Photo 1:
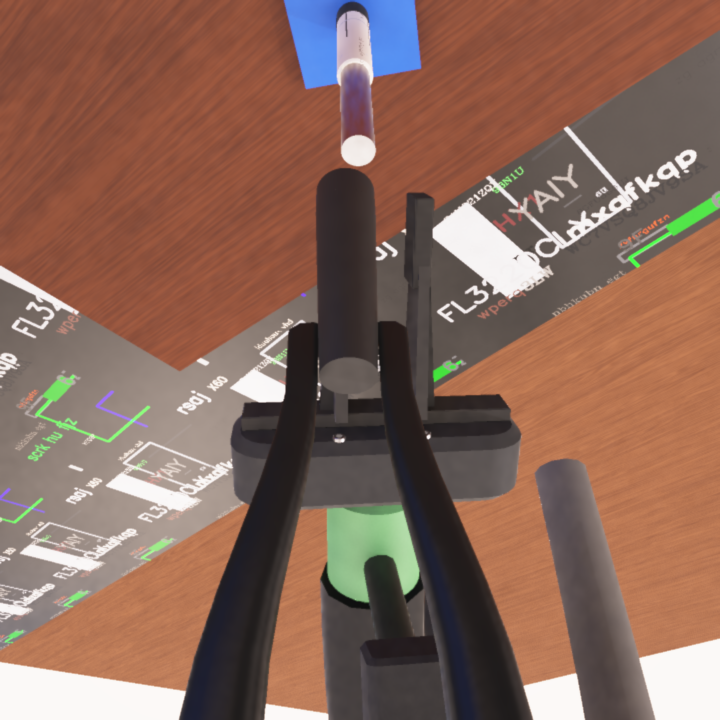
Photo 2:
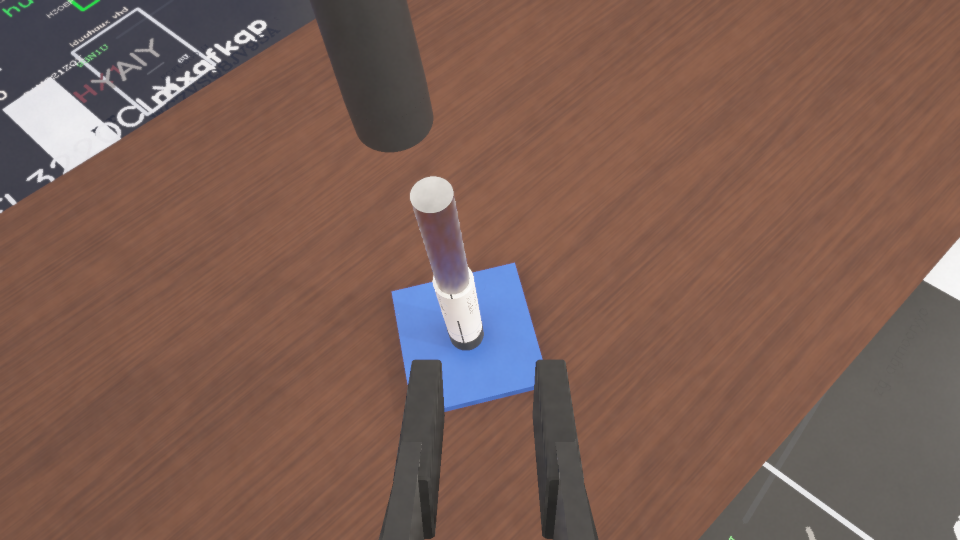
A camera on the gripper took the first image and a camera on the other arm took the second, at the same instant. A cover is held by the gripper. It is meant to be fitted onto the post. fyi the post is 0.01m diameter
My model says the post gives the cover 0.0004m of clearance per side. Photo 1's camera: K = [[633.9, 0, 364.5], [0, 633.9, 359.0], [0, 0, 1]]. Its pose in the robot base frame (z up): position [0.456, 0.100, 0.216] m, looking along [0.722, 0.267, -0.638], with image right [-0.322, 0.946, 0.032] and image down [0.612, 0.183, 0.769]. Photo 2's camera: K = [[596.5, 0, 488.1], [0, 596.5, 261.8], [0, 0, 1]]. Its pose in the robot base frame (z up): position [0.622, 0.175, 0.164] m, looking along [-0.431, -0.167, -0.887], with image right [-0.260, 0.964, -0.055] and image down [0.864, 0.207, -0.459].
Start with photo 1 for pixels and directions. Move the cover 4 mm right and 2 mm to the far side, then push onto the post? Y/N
Yes. It's already straight, so go ahead.

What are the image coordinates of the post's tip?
[358, 150]

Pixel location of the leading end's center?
[345, 192]

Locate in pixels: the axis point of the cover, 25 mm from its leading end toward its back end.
[346, 254]

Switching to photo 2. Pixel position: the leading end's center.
[394, 121]

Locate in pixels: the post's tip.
[431, 194]

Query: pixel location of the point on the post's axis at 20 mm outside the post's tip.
[417, 138]

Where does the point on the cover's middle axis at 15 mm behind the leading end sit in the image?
[377, 64]

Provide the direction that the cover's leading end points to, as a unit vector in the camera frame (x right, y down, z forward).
[0.06, 0.46, 0.89]

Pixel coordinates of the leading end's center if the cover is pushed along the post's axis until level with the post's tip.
[414, 188]

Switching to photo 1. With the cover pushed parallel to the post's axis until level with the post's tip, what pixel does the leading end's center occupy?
[344, 144]

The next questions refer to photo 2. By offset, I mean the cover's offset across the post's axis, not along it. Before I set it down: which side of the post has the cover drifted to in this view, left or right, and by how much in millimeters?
Left, 4 millimeters
